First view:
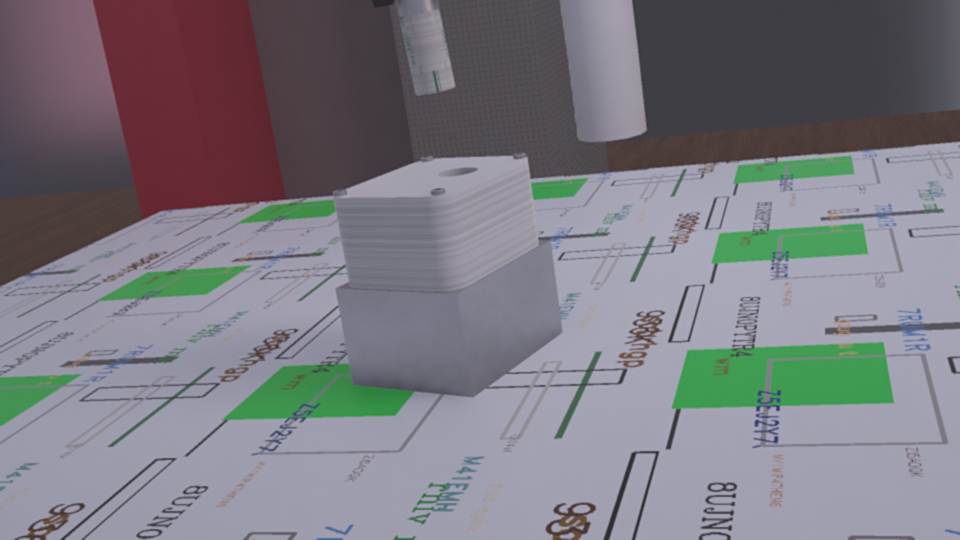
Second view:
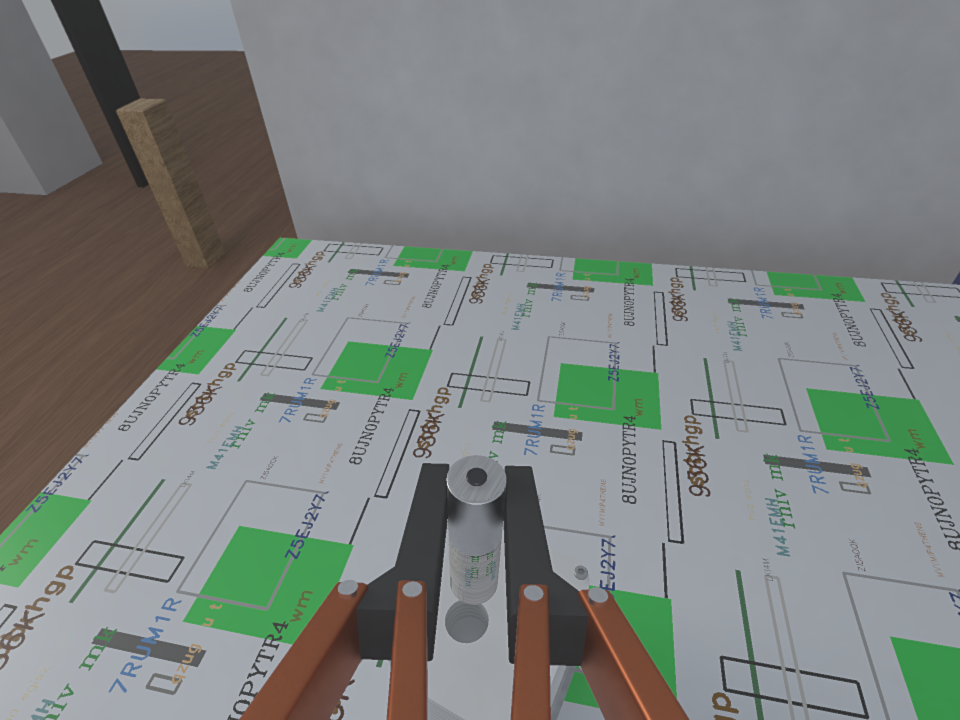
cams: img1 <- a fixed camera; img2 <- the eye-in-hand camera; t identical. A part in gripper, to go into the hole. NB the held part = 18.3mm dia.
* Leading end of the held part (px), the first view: (435, 91)
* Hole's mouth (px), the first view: (457, 171)
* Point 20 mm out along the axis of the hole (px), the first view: (451, 128)
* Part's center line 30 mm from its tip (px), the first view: (421, 24)
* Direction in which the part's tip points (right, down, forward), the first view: [0.20, 0.95, 0.26]
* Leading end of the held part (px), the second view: (473, 581)
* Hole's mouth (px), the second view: (466, 620)
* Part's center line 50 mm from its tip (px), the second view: (475, 506)
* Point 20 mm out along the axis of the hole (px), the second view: (464, 598)
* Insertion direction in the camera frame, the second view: [0.04, 0.75, 0.66]
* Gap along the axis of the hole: 37.6 mm
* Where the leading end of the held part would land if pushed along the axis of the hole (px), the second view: (477, 624)
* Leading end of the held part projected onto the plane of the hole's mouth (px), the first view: (448, 172)
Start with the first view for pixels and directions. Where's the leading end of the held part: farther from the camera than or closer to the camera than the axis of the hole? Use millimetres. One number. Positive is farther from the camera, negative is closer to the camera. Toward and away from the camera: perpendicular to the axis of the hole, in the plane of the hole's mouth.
2.3
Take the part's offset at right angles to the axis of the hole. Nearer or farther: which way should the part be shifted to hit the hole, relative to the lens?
Nearer
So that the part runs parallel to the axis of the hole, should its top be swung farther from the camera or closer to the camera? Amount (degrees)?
Closer, 1°
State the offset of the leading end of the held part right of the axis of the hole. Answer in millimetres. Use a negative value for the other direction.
-4.5
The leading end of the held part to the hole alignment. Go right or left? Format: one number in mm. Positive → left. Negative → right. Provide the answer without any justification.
-4.5
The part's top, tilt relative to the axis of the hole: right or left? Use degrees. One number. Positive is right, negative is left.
-3
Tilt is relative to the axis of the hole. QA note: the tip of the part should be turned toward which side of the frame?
Left
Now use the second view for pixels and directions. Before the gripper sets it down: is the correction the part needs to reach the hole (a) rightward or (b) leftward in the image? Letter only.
b
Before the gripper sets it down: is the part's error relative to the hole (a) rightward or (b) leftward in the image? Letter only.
a
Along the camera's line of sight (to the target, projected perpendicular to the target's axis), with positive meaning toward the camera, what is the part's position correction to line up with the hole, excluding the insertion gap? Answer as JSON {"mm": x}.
{"mm": -2.3}
